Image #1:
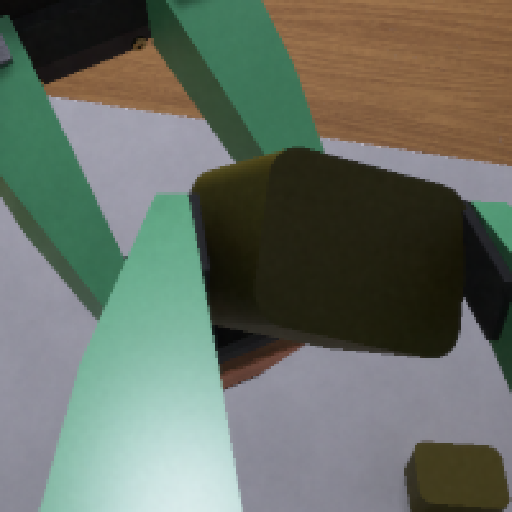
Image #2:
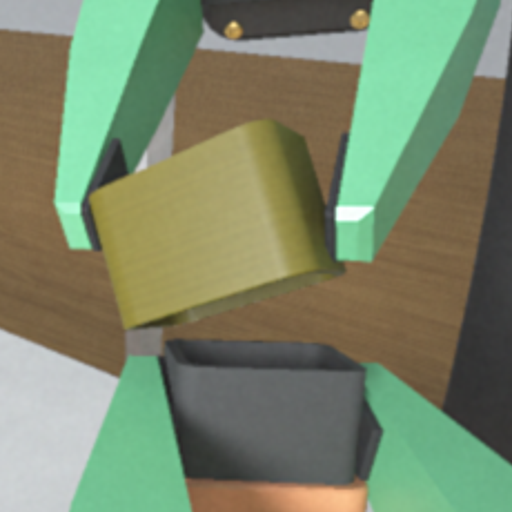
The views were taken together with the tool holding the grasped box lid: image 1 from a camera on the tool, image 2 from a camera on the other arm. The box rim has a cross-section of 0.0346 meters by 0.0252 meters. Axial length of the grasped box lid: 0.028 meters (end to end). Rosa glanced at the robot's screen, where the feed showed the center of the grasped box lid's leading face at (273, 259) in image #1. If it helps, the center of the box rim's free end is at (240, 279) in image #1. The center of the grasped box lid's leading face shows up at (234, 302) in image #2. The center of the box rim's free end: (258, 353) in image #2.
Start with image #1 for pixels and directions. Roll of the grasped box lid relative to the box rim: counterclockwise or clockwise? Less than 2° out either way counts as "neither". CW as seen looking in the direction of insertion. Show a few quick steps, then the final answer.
Across its leading end, its midline runs from (263, 335) to (282, 185)
Matched to the box rim, that would run from (299, 331) to (247, 187)
So it's rolled about 31° clockwise
Final answer: Clockwise
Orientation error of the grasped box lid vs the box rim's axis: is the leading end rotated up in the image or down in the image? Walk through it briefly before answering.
Leading end at (273, 259)
20 mm back along its center line: (337, 255)
If it were straight, that would be at (293, 233)
The difference has a component of 20.6 px down in the image
At about 5.7 px/mm, that's 20.6 / 5.7 = 3.6 mm
Its rear end leans asin(3.6 / 20) = 10° that way, so its leading end points up in the image
Final answer: Up
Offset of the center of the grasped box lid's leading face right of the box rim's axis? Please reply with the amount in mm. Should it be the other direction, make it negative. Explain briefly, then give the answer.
Leading end at (273, 259), box rim at (240, 279)
Gap along the axis ≈ 10.2 mm
Pushed straight on, it lands at (264, 270)
Its miss has a component of 25.7 px right
Scale that way ≈ 5.0 px/mm
Offset = 25.7 / 5.0 = 5.1 mm
Final answer: 5.1
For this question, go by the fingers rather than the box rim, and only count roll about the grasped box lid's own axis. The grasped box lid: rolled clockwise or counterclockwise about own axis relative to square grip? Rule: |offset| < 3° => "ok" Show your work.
Across its leading end, its midline runs from (263, 335) to (282, 185)
Square in the fingers, that would run from (274, 336) to (272, 183)
So it's rolled about 9° clockwise
Final answer: Clockwise
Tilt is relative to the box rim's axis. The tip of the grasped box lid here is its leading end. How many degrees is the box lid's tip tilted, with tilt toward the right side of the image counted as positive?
-21°
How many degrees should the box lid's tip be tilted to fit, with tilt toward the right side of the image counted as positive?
21°
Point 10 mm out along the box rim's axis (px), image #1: (247, 268)
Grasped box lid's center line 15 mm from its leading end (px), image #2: (213, 230)
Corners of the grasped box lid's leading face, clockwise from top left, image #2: (114, 332), (312, 269), (353, 272), (176, 326)
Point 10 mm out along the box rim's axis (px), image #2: (262, 304)
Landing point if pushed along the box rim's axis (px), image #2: (230, 352)
